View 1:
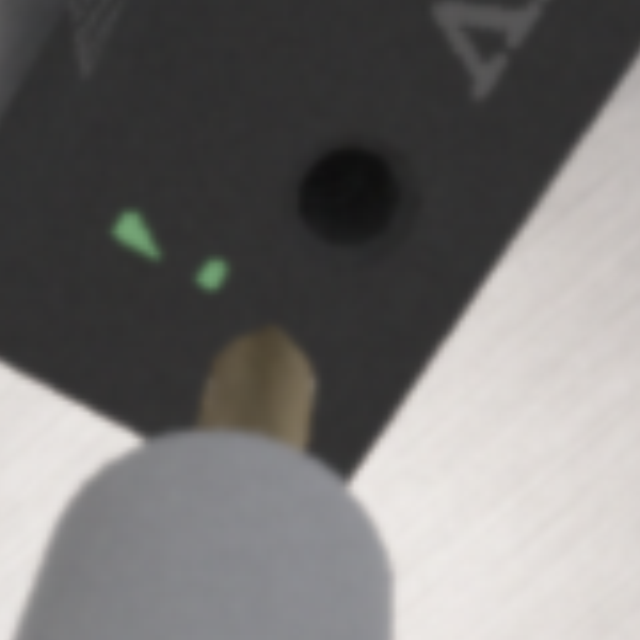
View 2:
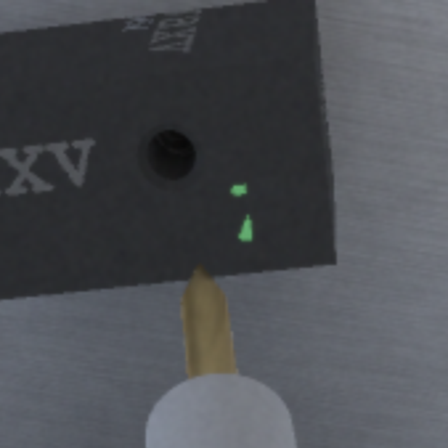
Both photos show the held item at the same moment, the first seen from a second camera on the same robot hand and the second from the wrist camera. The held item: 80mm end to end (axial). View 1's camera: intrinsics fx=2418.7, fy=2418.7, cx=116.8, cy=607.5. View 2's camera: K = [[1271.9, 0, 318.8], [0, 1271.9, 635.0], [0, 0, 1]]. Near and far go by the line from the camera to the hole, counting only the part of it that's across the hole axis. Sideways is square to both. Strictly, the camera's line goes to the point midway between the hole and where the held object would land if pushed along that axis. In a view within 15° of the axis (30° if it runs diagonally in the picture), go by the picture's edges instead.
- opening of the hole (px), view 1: (351, 202)
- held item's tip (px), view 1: (272, 331)
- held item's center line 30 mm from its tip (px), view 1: (216, 598)
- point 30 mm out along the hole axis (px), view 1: (450, 388)
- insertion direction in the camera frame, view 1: [-0.06, -0.43, 0.90]
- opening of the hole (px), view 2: (170, 158)
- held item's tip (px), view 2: (199, 267)
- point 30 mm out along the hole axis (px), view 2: (143, 255)
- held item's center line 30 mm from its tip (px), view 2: (219, 436)
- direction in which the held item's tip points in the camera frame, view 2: [-0.13, -0.72, 0.68]
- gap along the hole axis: 20.2 mm
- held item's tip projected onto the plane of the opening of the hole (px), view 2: (211, 201)
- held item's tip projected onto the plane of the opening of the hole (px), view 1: (229, 213)
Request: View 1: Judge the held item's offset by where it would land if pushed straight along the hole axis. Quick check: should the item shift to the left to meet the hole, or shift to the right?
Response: It should shift to the right.
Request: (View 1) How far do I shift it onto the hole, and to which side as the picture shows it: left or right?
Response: 6.5 mm to the right
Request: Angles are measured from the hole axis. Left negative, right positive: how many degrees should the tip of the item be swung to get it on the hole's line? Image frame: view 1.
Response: -10°
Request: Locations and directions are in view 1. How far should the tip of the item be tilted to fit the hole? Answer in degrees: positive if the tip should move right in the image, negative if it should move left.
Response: -10°
